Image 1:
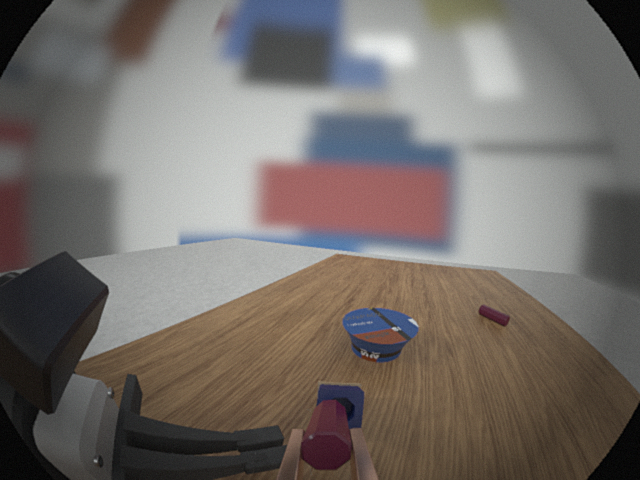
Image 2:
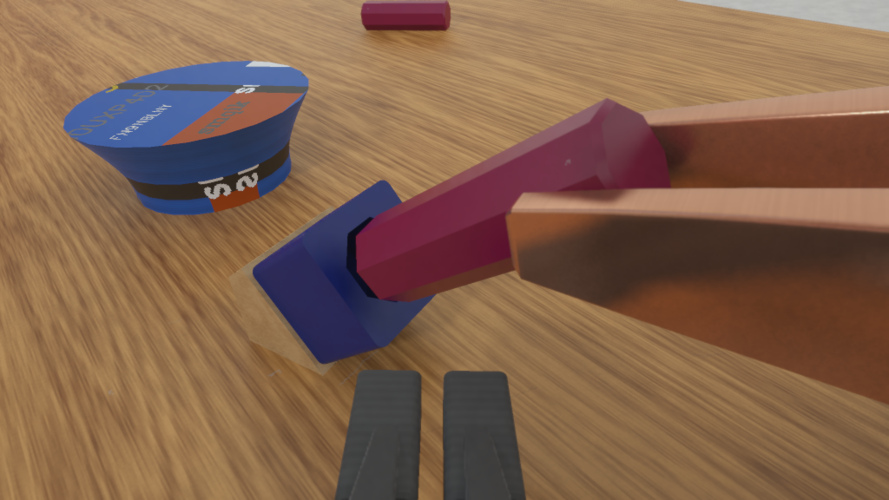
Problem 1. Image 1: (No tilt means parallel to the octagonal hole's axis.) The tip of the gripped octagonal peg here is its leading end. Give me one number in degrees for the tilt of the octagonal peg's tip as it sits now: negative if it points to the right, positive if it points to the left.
-2°

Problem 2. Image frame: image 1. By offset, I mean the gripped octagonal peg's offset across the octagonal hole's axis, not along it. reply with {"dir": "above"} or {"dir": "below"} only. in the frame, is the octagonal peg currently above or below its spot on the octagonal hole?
{"dir": "above"}

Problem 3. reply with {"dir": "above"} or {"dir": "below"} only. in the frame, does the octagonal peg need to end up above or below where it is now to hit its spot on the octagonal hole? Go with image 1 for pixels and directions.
{"dir": "below"}

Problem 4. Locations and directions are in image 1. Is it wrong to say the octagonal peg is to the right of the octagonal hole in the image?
Yes

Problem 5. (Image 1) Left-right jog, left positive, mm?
-5 mm

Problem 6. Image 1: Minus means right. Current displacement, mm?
5 mm

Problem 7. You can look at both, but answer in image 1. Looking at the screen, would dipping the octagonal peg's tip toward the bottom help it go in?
Yes
